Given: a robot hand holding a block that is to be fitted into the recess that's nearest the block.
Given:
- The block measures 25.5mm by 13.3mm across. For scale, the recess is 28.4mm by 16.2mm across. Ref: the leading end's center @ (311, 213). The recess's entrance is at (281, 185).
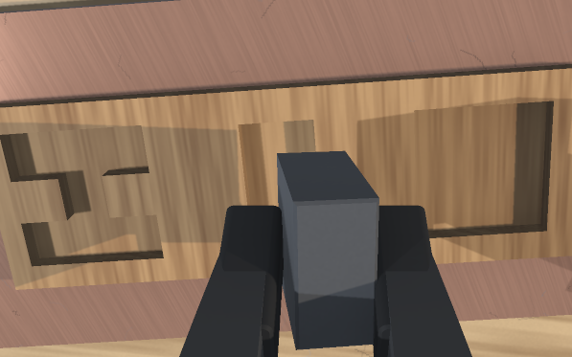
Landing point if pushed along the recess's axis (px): (313, 189)
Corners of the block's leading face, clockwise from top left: (279, 155), (341, 153), (340, 268), (282, 271)
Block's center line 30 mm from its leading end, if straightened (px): (307, 275)
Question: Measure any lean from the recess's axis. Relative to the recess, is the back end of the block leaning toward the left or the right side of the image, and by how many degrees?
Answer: Toward the right side, 8 degrees
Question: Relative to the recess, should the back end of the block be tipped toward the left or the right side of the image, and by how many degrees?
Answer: Toward the left side, 8 degrees
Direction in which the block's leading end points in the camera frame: [-0.14, -0.36, 0.92]
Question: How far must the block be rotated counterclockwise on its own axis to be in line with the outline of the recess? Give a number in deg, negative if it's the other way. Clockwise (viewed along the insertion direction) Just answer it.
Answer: 4
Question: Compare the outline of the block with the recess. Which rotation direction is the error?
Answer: Clockwise
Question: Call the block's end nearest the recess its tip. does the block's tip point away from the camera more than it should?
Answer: yes
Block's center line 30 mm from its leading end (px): (334, 273)
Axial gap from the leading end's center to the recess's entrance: 1.65 cm
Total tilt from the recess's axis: 9°
